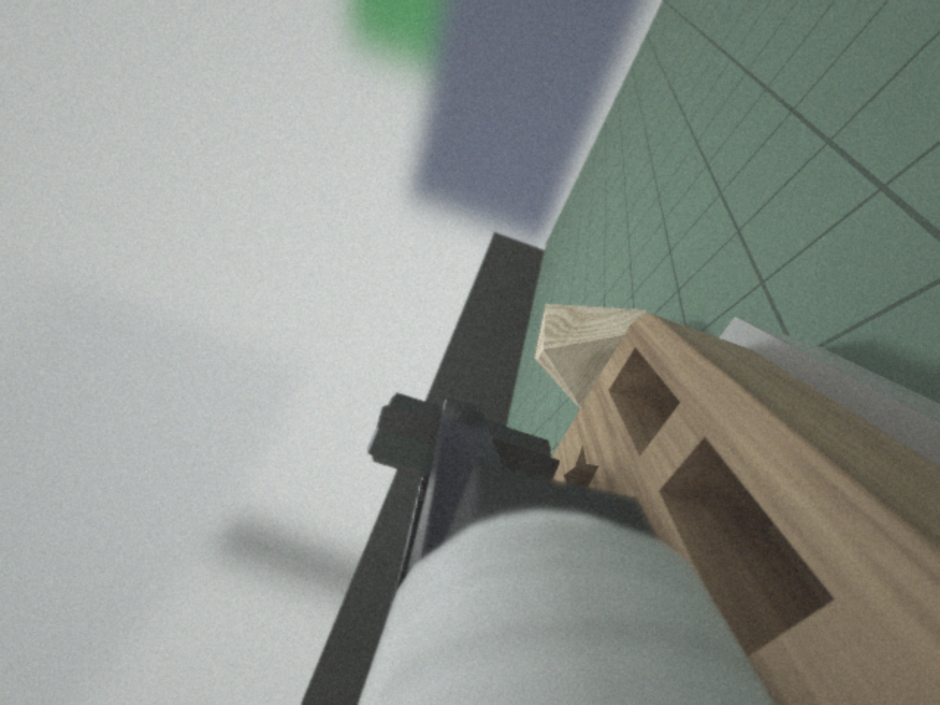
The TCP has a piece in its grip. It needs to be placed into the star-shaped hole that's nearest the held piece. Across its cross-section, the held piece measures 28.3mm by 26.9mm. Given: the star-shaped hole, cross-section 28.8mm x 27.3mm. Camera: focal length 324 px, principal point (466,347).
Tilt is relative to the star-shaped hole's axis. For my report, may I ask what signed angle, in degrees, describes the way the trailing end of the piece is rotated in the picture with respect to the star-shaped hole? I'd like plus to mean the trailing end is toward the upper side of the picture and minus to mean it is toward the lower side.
-2°

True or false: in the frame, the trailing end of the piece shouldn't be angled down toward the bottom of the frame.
True

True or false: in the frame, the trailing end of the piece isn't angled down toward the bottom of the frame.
False

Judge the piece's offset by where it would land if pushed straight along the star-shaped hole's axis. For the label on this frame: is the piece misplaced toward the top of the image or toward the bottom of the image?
Bottom

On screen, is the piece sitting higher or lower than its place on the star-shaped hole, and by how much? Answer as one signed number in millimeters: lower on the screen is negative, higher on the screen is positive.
-2.1 mm

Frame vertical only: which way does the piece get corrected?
Toward the top

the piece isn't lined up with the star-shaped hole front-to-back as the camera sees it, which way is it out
back, away from the camera

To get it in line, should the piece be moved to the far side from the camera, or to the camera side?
To the camera side, 4.9 mm.

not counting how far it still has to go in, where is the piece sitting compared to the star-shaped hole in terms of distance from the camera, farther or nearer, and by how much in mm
farther, 4.9 mm
